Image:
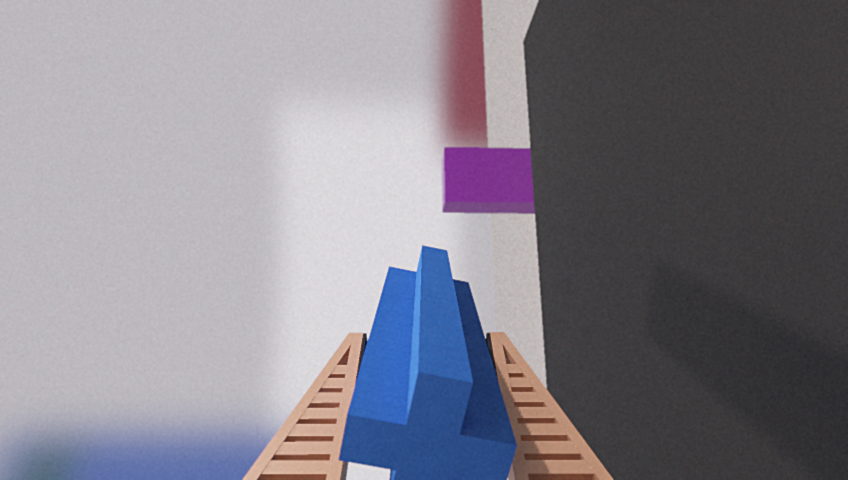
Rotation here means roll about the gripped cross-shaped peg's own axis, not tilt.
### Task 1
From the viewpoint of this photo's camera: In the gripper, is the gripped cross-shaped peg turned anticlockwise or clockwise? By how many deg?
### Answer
12° clockwise
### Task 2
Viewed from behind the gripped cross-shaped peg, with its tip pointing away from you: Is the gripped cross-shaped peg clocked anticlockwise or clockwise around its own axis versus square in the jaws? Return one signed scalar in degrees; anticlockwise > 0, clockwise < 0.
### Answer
-12
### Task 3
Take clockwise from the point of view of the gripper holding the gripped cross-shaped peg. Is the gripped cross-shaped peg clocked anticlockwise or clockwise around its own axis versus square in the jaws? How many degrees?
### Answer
12° clockwise
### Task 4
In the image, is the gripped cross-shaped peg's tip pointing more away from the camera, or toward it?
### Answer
away
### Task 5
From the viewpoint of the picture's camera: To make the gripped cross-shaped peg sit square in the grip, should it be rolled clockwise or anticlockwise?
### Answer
anticlockwise
